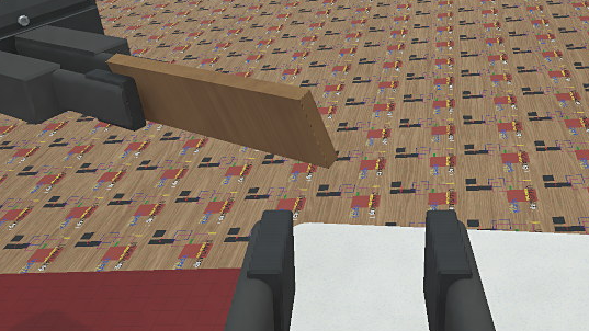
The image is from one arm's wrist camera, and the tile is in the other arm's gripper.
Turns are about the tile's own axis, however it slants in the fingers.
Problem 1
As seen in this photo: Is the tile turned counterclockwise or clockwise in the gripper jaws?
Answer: counterclockwise
